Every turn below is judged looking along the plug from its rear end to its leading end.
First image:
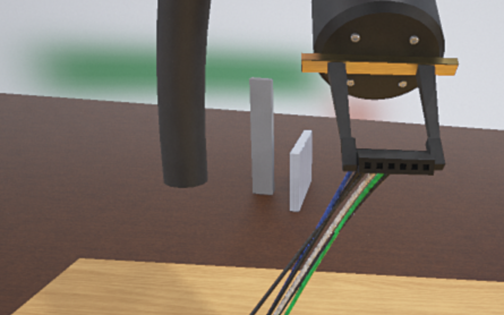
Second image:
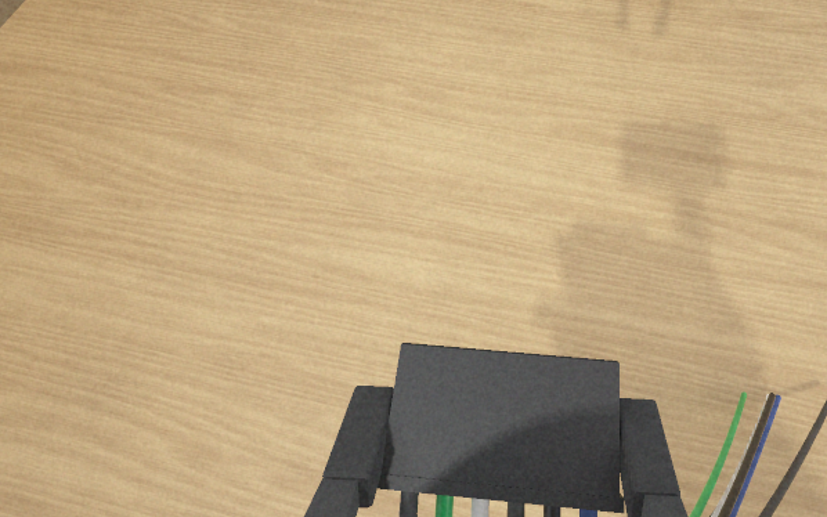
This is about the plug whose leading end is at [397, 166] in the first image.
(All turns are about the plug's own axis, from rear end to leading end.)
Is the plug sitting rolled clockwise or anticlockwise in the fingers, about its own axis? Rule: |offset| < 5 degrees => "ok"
ok
